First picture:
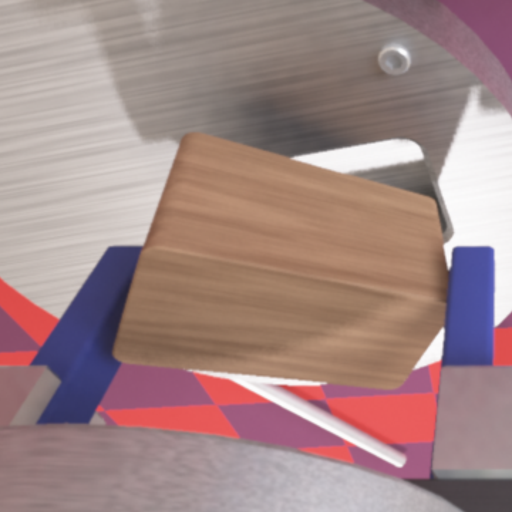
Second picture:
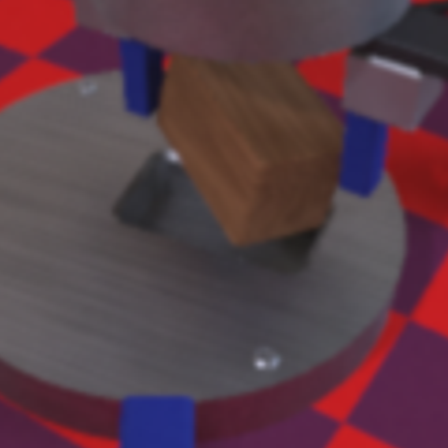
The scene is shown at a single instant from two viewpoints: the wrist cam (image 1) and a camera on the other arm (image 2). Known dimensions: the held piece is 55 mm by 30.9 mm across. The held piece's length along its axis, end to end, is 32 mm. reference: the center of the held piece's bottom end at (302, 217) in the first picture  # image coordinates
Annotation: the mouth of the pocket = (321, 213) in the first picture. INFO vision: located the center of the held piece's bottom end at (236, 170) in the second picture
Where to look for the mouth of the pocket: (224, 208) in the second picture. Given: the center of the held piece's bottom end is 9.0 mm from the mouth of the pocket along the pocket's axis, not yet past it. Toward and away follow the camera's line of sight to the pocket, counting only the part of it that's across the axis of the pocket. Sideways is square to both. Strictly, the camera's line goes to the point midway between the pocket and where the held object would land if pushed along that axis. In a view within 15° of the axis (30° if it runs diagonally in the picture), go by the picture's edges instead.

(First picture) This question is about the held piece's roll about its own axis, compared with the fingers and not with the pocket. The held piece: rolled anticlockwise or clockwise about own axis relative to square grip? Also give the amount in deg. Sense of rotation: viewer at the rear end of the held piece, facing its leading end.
31 deg clockwise
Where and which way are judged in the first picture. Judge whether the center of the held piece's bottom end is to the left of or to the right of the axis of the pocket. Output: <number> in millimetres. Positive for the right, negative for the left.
-3.9
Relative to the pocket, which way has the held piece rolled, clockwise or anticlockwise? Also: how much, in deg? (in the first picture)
41 deg clockwise
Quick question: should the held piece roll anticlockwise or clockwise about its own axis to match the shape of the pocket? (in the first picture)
anticlockwise
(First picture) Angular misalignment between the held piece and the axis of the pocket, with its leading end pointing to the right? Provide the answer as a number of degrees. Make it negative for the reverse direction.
-8
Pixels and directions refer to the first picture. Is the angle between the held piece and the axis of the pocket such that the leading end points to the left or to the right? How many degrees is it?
8 deg left
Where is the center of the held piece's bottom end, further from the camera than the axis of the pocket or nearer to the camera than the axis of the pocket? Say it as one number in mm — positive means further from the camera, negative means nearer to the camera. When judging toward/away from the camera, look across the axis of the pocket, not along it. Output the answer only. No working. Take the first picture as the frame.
-6.7
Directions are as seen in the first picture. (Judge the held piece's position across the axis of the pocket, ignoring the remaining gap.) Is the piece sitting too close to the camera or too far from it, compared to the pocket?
Too close
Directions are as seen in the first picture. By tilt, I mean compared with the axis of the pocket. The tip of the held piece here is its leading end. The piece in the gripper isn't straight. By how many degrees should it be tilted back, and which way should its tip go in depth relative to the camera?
5°, tip toward the camera
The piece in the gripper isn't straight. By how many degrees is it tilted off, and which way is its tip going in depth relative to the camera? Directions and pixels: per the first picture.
5°, tip away from the camera
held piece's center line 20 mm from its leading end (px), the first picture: (298, 283)
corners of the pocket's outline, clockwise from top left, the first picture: (175, 183), (415, 141), (450, 239), (244, 272)
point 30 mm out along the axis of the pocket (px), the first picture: (295, 313)
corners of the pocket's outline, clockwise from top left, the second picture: (159, 151), (332, 201), (298, 273), (113, 215)
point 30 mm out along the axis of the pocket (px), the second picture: (230, 128)
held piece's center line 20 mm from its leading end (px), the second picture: (252, 120)
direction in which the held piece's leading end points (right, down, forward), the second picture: [-0.18, 0.61, 0.77]
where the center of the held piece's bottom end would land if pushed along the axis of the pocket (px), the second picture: (235, 193)
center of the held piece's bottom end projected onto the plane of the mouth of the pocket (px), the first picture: (310, 190)
